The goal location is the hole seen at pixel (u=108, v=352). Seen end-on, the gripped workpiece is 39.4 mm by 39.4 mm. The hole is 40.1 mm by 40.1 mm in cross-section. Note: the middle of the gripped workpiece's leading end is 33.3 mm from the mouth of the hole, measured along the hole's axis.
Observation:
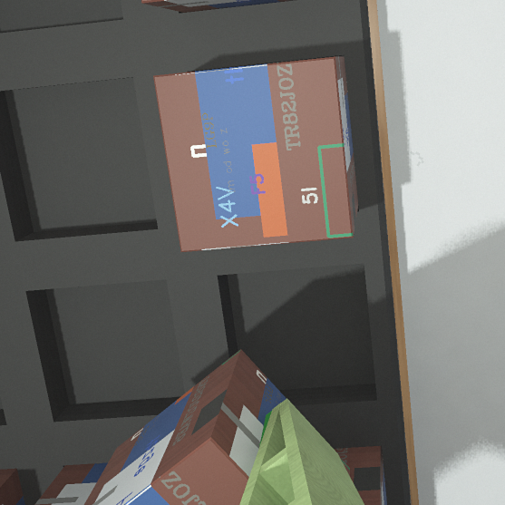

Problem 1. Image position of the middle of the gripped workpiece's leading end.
(233, 456)

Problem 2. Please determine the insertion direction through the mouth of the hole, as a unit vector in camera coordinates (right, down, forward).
[0.06, -0.25, 0.97]

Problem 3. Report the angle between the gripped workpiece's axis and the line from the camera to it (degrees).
31°

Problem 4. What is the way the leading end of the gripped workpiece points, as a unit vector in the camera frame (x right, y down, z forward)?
[0.00, -0.24, 0.97]

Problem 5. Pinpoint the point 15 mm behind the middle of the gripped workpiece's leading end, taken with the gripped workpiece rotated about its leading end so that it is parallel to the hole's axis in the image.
(220, 493)

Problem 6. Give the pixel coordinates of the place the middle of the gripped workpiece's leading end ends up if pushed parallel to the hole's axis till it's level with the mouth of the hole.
(256, 394)

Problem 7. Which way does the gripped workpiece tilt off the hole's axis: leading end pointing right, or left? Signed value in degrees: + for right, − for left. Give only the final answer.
-3

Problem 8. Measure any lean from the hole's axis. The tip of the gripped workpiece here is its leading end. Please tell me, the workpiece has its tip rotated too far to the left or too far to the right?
Too far to the left.

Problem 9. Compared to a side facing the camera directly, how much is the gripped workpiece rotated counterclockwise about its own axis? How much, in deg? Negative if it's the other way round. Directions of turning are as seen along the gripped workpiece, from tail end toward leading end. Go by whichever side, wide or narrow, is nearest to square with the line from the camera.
-35

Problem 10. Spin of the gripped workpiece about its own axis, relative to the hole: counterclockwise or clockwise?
counterclockwise

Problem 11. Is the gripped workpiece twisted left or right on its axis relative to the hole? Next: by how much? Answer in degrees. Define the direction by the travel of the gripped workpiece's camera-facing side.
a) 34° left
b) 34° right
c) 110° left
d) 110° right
a

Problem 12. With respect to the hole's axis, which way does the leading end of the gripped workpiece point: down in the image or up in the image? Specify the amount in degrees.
0°

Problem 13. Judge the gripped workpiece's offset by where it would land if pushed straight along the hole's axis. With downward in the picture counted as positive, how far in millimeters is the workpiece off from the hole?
+12 mm

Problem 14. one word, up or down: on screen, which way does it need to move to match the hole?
up
